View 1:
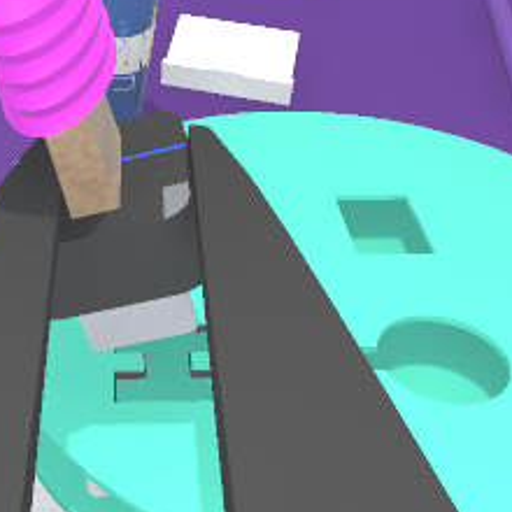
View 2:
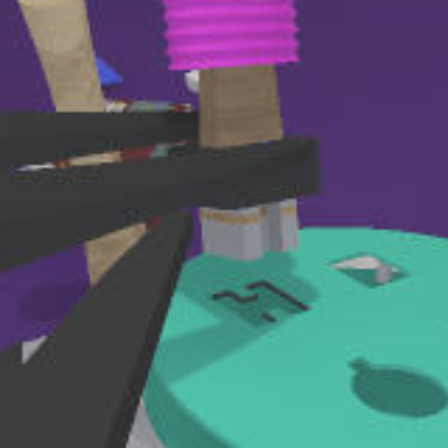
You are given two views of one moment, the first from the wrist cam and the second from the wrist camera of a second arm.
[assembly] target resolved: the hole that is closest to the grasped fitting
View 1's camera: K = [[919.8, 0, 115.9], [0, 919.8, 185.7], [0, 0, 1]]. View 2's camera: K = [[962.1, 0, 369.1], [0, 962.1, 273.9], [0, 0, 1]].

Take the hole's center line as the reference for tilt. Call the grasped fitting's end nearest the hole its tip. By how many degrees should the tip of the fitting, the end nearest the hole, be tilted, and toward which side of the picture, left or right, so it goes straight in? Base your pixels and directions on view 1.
15.7° to the left
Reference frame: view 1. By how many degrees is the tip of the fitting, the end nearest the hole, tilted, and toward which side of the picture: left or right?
15.7° to the right
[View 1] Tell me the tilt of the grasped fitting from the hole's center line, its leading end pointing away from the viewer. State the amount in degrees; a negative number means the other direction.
1.0
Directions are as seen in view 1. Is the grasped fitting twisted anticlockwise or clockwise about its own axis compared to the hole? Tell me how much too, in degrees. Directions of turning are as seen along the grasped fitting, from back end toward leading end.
1.5° clockwise
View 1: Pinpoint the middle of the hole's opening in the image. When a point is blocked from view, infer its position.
(167, 361)
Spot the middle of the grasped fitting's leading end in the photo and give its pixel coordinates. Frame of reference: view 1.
(144, 308)
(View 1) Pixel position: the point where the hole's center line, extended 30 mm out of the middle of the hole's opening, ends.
(171, 233)
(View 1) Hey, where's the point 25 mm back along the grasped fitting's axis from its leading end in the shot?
(105, 197)
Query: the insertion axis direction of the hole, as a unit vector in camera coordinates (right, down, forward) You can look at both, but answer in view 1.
[0.01, 0.84, 0.54]
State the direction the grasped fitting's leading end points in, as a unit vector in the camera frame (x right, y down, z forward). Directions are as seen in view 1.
[0.28, 0.81, 0.52]
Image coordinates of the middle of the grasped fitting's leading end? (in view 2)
(251, 250)
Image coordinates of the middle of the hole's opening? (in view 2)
(260, 302)
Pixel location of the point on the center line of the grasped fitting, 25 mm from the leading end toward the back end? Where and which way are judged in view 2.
(244, 159)
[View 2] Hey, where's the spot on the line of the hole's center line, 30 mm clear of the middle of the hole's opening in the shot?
(271, 202)
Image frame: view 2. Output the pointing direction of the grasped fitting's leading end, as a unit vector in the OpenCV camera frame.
[0.05, 0.97, 0.24]
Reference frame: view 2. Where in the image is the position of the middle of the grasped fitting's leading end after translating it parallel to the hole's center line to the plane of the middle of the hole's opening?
(246, 296)
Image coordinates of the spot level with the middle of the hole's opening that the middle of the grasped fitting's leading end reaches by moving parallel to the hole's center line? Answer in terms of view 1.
(143, 365)
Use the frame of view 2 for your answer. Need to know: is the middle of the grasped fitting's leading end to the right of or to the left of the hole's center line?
Left
